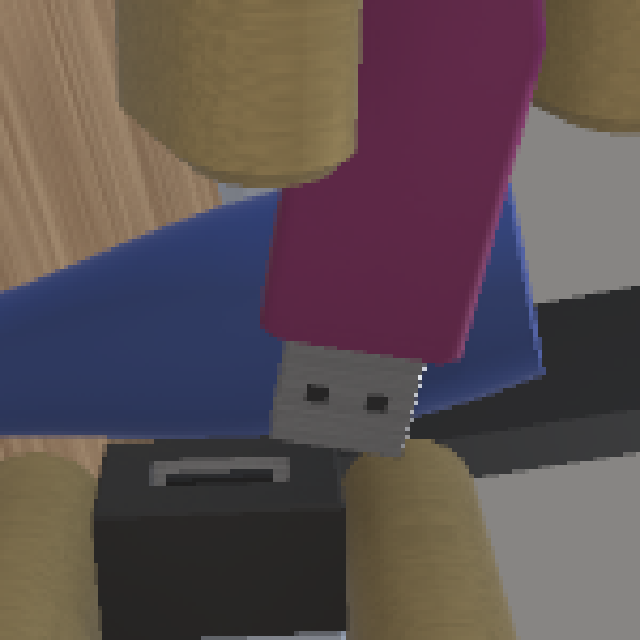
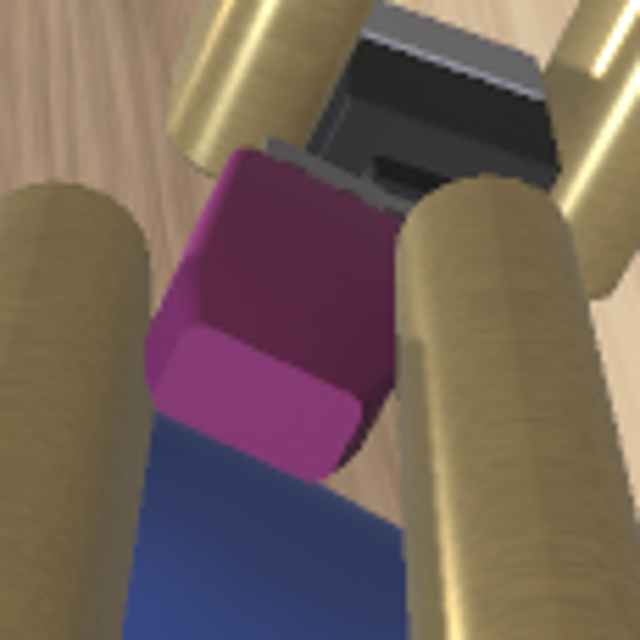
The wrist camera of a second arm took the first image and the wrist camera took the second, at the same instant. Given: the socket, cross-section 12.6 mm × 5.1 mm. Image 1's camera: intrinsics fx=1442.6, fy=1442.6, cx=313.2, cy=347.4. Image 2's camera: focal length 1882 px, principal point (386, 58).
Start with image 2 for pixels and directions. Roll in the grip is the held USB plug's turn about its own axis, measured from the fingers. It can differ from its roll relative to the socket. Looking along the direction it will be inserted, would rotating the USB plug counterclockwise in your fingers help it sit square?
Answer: Yes

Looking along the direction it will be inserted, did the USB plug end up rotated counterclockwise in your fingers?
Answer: No

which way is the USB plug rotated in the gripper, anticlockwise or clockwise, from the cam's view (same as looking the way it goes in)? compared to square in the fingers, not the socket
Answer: clockwise

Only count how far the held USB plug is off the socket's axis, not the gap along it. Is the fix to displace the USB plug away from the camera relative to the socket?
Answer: Yes

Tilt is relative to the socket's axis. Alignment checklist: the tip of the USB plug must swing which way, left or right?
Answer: left

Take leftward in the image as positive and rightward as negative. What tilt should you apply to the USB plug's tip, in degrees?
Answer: 5°

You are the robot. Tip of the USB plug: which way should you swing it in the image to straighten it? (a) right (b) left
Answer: b

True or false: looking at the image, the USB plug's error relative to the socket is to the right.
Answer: False

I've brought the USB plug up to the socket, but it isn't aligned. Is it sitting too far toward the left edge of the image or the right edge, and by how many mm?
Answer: The left edge, 9.9 mm

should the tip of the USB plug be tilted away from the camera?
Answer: no

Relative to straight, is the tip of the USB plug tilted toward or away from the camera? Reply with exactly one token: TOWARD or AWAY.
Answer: AWAY
